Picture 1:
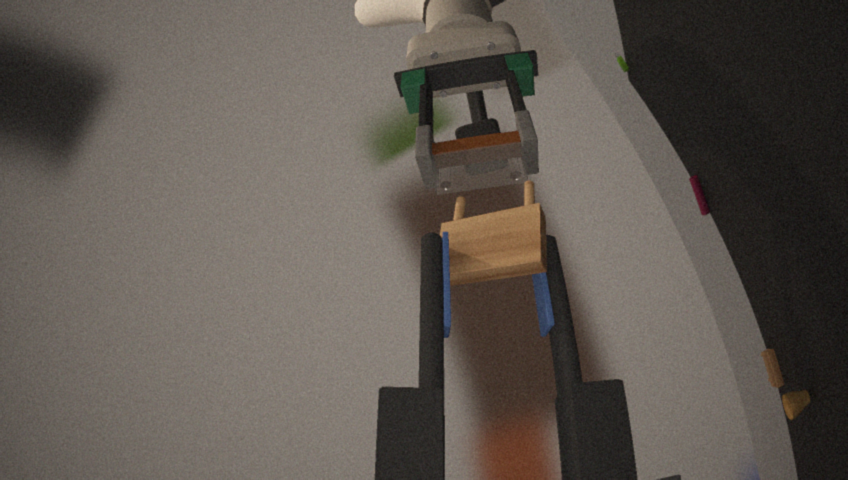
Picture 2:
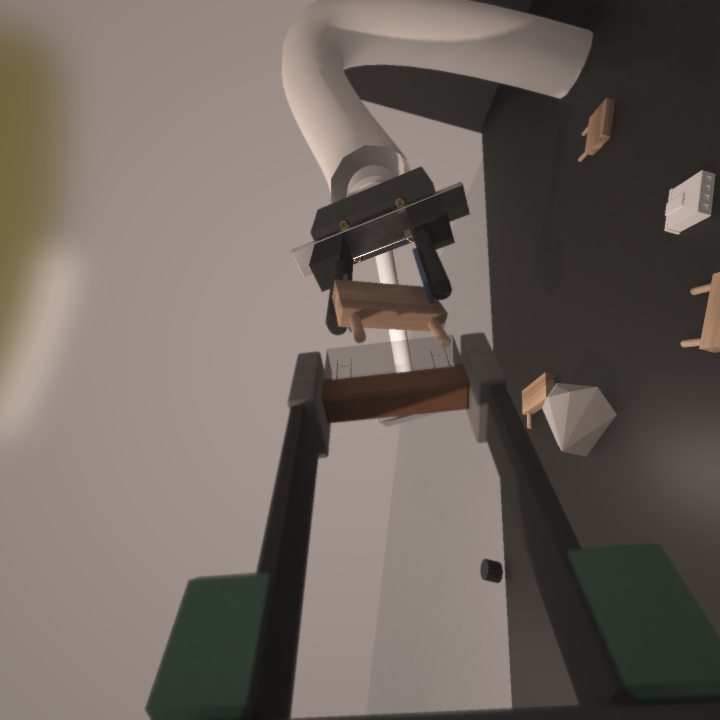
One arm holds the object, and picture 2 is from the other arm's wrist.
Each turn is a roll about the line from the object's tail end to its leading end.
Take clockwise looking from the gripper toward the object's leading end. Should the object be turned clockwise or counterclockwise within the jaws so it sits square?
Clockwise
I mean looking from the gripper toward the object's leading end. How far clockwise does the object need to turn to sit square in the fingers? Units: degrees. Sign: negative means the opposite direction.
30
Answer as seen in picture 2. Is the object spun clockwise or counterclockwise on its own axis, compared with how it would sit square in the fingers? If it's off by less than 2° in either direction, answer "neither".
Clockwise
